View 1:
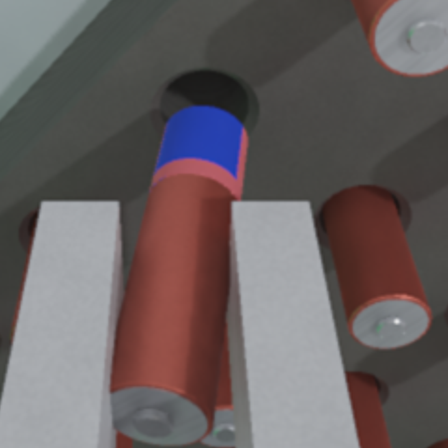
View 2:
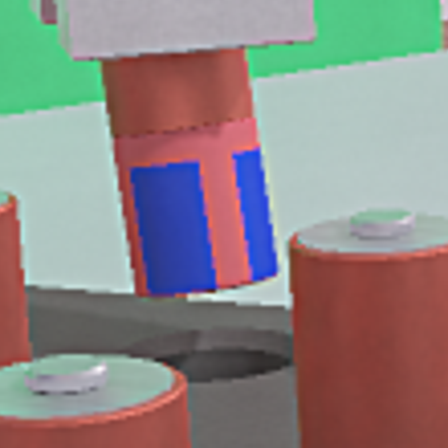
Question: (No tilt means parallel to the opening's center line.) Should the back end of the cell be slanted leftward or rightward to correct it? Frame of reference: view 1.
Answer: It should be slanted rightward.
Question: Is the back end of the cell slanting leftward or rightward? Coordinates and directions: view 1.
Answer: It slants leftward.
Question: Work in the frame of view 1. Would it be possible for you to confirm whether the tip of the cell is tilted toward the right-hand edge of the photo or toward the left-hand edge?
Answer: It is tilted toward the right-hand edge.
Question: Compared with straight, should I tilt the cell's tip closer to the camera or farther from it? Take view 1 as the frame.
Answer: Farther from the camera.
